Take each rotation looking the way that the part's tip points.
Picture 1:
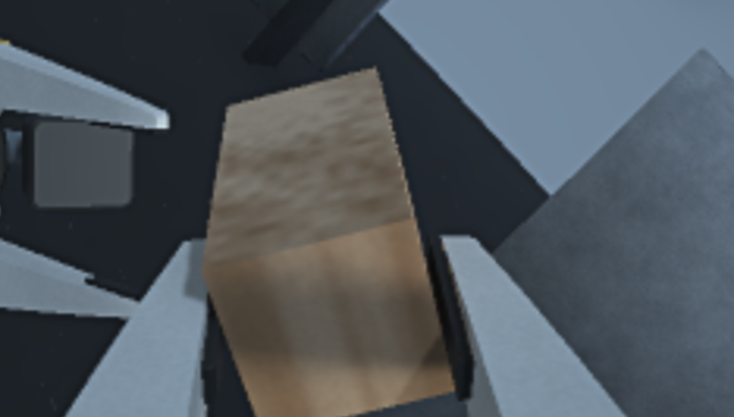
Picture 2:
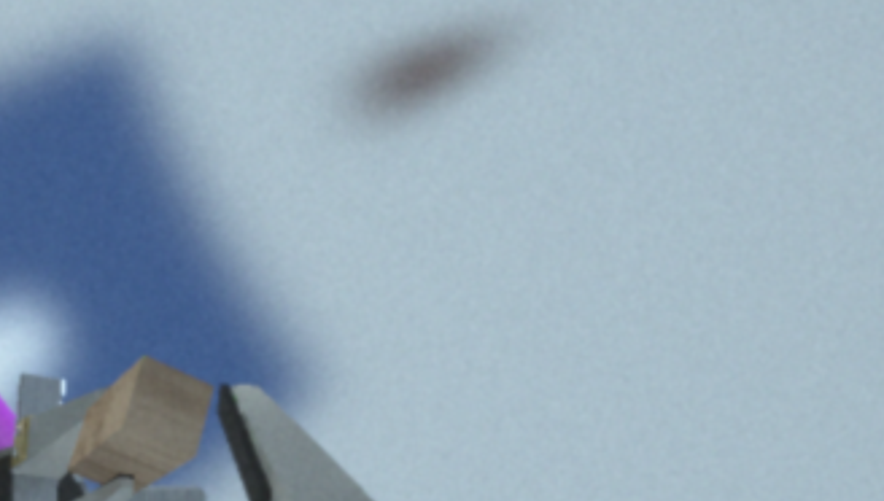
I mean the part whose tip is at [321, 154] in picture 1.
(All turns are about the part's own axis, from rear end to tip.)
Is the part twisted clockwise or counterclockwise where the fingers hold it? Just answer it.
Counterclockwise
